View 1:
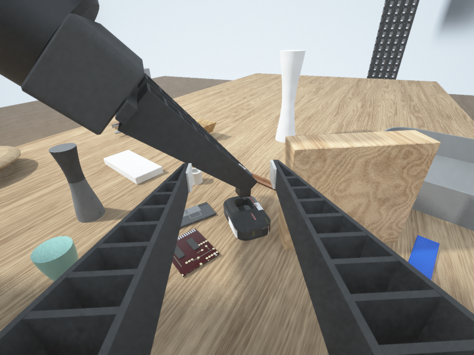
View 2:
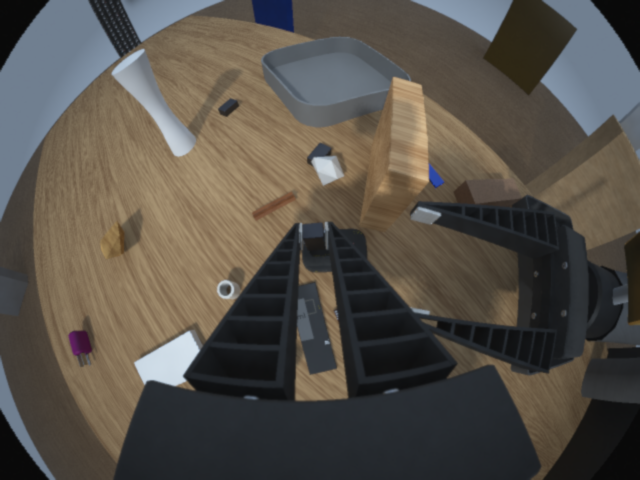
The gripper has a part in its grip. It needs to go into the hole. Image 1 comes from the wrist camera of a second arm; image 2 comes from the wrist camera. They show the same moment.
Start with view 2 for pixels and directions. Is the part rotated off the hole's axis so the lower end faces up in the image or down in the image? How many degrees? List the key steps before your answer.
Lower end at (316, 243)
20 mm back along its center line: (313, 232)
If it were straight, that would be at (316, 236)
The difference has a component of 3.6 px up in the image
At about 1.37 px/mm, that's 3.6 / 1.37 = 2.6 mm
Its top leans asin(2.6 / 20) = 7° that way, so its lower end points down in the image
Final answer: Down, 7°

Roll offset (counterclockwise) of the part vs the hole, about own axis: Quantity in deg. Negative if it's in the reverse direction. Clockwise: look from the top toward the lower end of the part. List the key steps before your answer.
Across its lower end, its midline runs from (307, 244) to (326, 242)
Matched to the hole, that would run from (307, 244) to (326, 242)
So it's rolled about 0°
Final answer: 0

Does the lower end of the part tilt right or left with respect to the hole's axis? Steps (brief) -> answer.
Lower end at (316, 243)
20 mm back along its center line: (313, 232)
If it were straight, that would be at (316, 236)
The difference has a component of 3.4 px left
At about 1.44 px/mm, that's 3.4 / 1.44 = 2.4 mm
Its top leans asin(2.4 / 20) = 7° that way, so its lower end points right
Final answer: Right
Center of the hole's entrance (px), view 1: (244, 203)
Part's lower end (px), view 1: (242, 194)
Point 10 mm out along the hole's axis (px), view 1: (244, 195)
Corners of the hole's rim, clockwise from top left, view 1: (233, 200), (248, 197), (255, 207), (239, 211)
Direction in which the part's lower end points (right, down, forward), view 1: [-0.07, 0.92, 0.38]
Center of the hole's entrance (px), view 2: (321, 246)
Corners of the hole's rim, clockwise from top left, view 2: (309, 237), (333, 236), (334, 255), (310, 256)
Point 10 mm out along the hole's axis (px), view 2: (322, 243)
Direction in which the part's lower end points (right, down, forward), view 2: [0.10, 0.40, 0.91]
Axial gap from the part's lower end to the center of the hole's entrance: 9.2 mm
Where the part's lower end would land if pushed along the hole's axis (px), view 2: (316, 246)
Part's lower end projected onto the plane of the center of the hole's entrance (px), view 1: (242, 201)

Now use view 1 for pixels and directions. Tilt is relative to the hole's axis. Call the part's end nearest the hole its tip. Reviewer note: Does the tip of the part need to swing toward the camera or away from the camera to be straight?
The tip needs to swing 9° away from the camera.

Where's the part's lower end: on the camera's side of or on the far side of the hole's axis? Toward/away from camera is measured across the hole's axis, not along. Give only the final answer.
Far side

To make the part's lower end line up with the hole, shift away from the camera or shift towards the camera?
Towards
